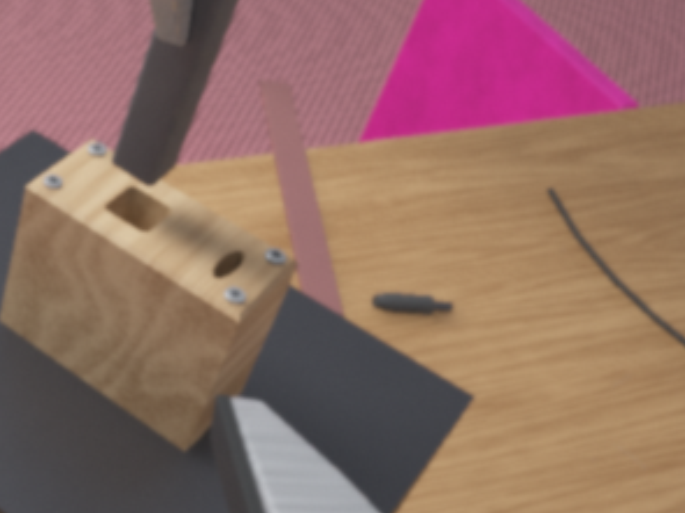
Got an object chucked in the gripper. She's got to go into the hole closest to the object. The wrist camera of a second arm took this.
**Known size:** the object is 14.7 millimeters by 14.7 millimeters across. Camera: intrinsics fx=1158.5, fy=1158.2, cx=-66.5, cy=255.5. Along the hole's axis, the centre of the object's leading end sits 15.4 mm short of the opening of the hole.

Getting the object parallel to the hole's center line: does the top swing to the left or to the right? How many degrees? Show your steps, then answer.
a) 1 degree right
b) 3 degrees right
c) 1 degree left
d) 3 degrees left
Tip at (142, 164)
50 mm back along its center line: (193, 22)
If it were straight, that would be at (186, 15)
The difference has a component of 8.7 px to the right
At about 3.96 px/mm, that's 8.7 / 3.96 = 2.2 mm
Its top leans asin(2.2 / 50) = 3° that way, so its tip points to the left
Answer: d

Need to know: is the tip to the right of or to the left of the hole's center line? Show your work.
Tip at (142, 164), hole at (138, 208)
Gap along the axis ≈ 15.4 mm
Pushed straight in, it lands at (131, 204)
Its miss has a component of 8.0 px to the left
Scale that way ≈ 3.42 px/mm
Offset = 8.0 / 3.42 = 2.3 mm
Answer: Left

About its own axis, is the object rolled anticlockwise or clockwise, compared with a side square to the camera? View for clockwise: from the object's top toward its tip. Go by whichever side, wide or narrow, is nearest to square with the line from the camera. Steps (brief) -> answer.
Across its tip, its midline runs from (123, 152) to (162, 177)
Square to the camera, that would run from (119, 156) to (166, 172)
So it's rolled about 21° clockwise
Answer: Clockwise

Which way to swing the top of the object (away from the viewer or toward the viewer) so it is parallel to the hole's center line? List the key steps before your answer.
If it were straight, the object would be seen about 52° from end-on
It's seen about 50° from end-on
Its top leans 52 - 50 = 2° toward the viewer, so its tip points away from the viewer
Answer: Away

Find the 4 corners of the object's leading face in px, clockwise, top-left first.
(110, 163), (136, 141), (175, 165), (149, 188)

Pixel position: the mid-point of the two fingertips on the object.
(194, 26)

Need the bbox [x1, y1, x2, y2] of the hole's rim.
[101, 183, 175, 235]

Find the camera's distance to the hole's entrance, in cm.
34.7 cm

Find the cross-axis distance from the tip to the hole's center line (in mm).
2.6 mm
